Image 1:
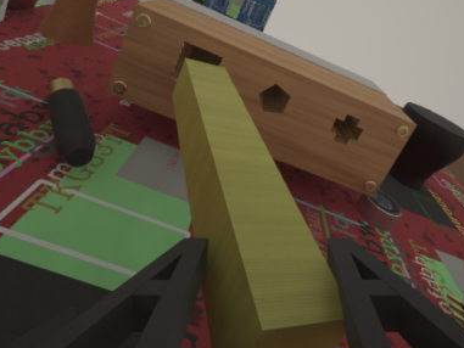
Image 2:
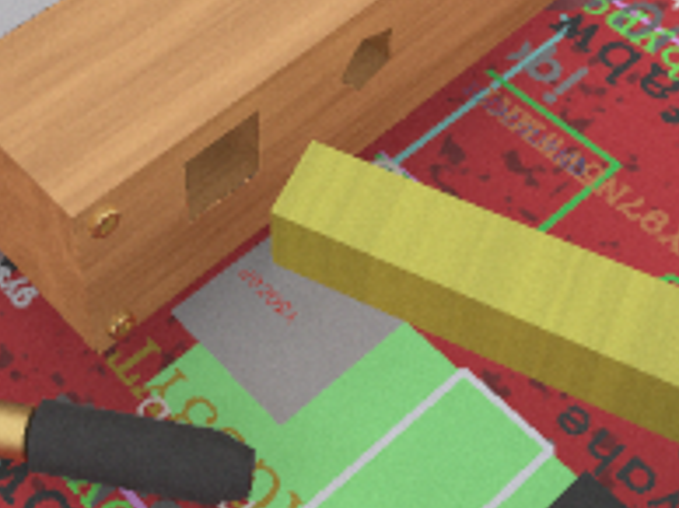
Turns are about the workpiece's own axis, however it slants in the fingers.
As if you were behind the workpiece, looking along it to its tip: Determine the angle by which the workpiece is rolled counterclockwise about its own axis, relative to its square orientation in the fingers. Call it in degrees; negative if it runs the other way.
-23.8
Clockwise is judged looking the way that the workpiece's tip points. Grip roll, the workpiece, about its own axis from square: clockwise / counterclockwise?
Clockwise
